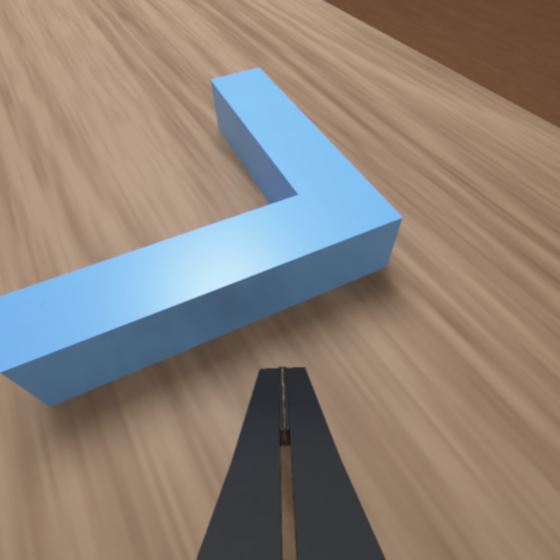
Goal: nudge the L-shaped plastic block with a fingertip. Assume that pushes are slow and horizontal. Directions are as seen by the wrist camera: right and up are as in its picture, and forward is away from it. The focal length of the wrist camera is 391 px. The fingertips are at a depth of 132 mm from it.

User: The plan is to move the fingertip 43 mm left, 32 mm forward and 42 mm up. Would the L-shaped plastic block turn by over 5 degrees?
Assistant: Yes

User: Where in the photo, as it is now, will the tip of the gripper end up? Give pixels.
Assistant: (180, 255)
